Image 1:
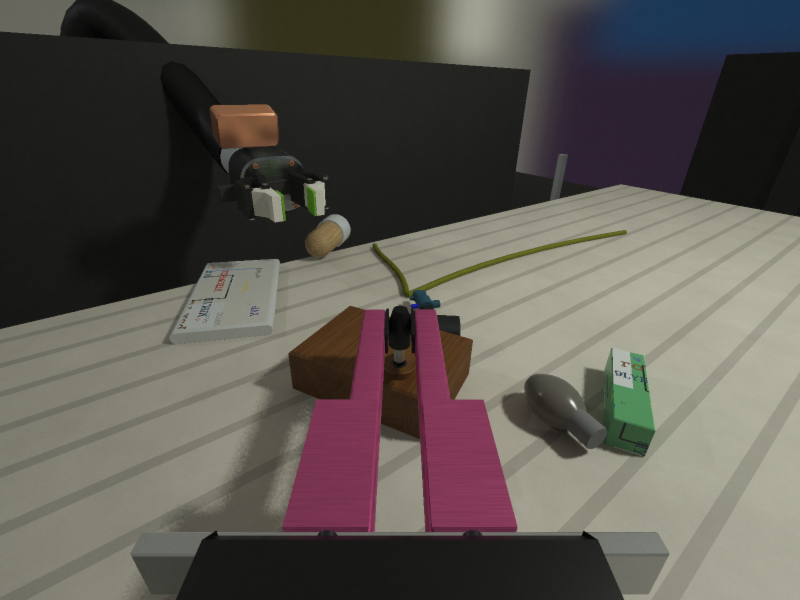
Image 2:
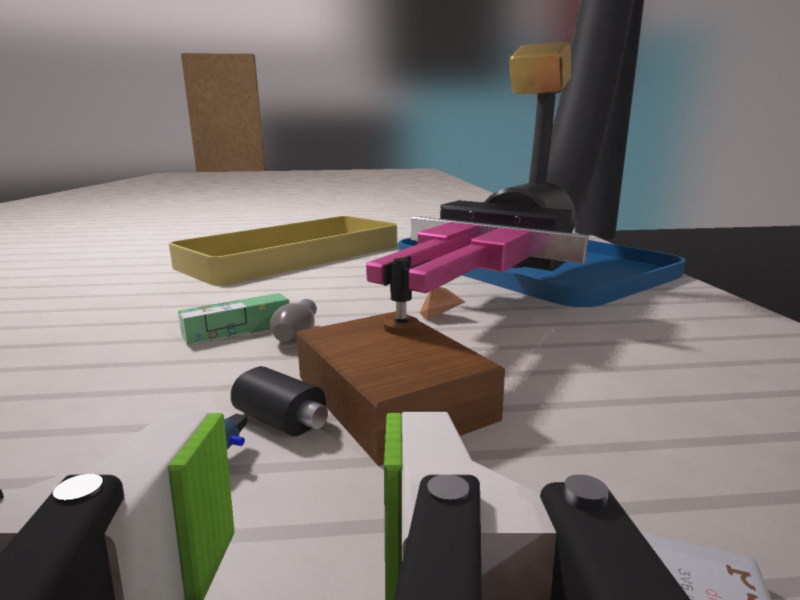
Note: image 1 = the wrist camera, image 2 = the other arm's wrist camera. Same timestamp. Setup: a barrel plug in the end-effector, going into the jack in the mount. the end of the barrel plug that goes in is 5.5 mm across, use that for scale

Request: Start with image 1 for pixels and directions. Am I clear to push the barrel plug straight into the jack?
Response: Yes. It's lined up and straight, so slide it straight in.
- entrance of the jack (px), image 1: [399, 362]
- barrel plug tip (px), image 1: [399, 360]
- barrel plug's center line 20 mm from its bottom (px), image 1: [399, 329]
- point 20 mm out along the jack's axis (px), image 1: [399, 331]
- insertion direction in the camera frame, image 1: [-0.02, 0.89, 0.46]
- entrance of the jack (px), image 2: [401, 320]
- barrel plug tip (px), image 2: [401, 318]
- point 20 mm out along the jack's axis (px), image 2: [401, 284]
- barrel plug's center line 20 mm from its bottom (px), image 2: [401, 282]
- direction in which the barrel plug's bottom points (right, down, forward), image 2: [0.01, 0.95, 0.31]
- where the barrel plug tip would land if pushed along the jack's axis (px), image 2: [401, 320]
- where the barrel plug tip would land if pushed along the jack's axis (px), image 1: [399, 362]
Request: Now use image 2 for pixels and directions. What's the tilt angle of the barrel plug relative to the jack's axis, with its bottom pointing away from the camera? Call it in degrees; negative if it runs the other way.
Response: 0
